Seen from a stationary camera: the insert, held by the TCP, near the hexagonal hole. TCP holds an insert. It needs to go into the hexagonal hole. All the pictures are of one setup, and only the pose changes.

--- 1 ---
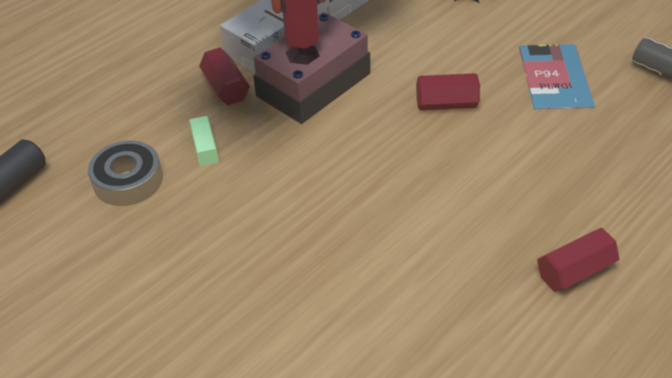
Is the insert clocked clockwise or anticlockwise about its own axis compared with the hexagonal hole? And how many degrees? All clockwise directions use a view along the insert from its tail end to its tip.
3° clockwise
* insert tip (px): (301, 40)
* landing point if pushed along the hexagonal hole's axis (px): (302, 54)

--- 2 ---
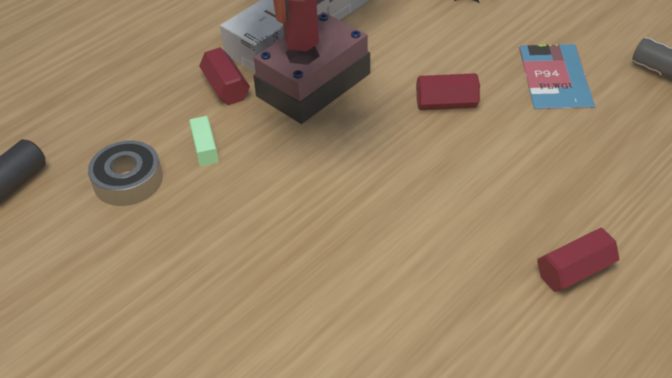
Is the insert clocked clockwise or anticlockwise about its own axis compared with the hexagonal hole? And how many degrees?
0°
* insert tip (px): (301, 42)
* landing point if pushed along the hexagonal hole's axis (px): (302, 54)

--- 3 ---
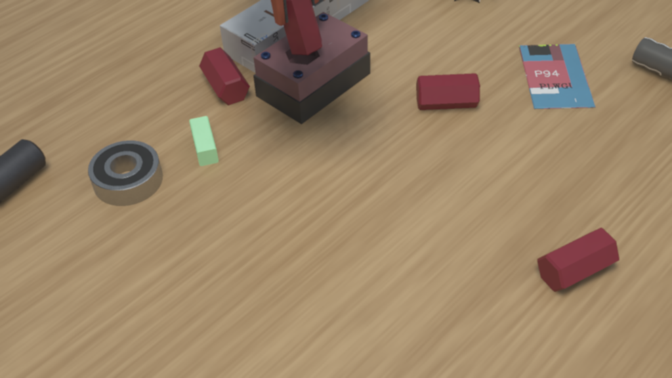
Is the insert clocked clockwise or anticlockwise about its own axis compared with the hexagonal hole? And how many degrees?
14° clockwise
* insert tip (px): (307, 48)
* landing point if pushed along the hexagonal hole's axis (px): (307, 55)

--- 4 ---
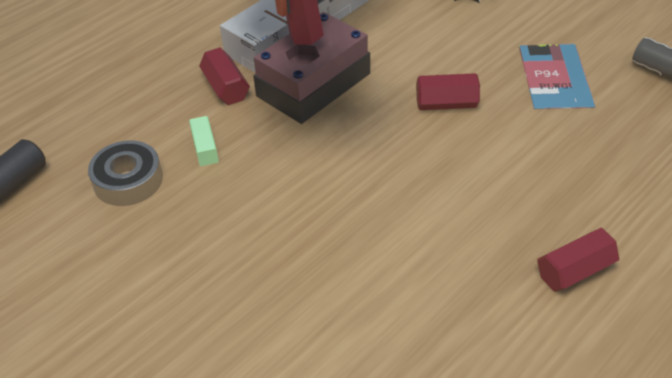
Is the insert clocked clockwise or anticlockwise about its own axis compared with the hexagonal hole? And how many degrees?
0°
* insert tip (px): (307, 36)
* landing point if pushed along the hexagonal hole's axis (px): (308, 48)

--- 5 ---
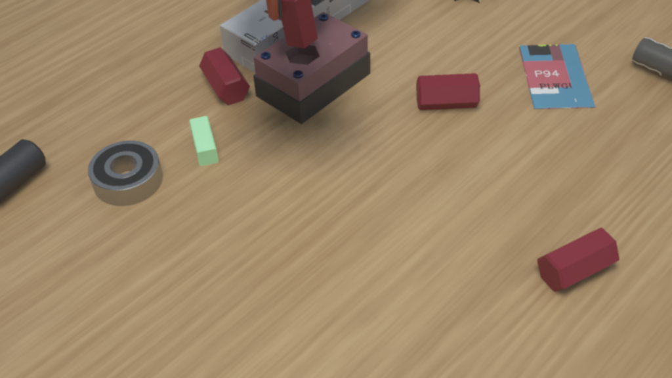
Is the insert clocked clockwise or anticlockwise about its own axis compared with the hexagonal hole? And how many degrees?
6° clockwise
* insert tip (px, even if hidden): (301, 37)
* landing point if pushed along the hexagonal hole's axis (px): (302, 54)

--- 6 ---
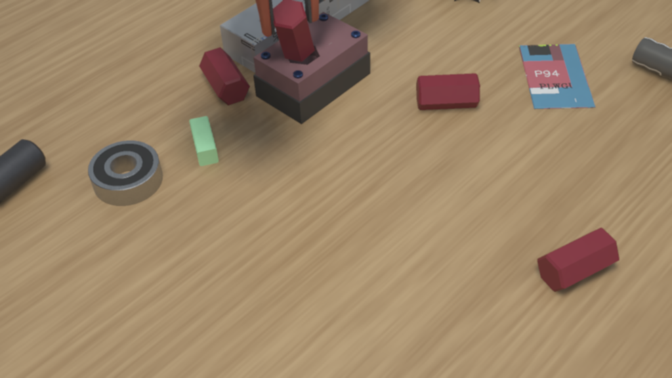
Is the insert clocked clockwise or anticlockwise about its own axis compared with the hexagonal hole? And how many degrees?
5° clockwise
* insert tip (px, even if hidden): (298, 48)
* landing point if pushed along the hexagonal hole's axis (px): (298, 53)

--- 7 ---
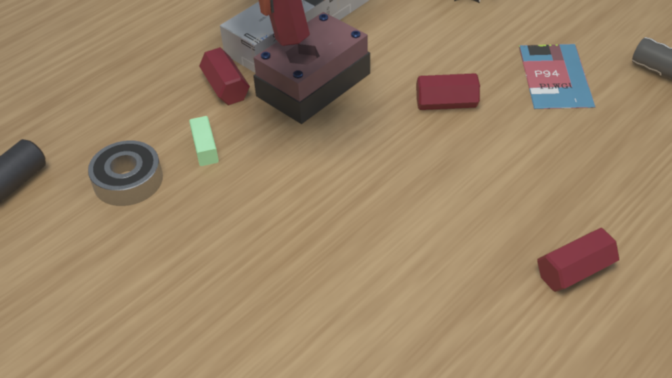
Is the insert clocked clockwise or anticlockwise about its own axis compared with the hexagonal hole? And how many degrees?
7° anticlockwise
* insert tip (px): (293, 38)
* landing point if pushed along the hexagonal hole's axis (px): (294, 53)

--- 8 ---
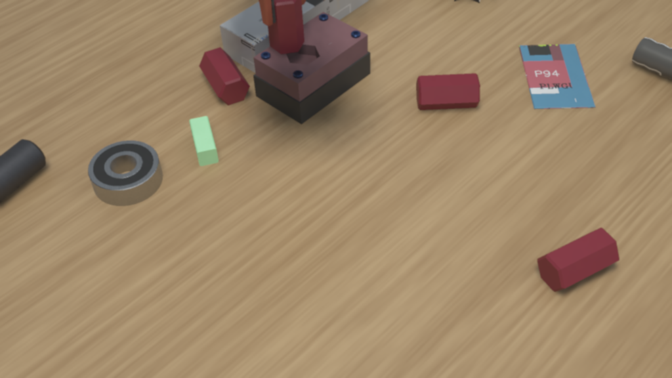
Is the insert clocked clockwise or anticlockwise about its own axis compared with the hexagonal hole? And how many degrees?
23° anticlockwise
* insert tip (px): (287, 45)
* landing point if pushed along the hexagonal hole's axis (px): (287, 46)
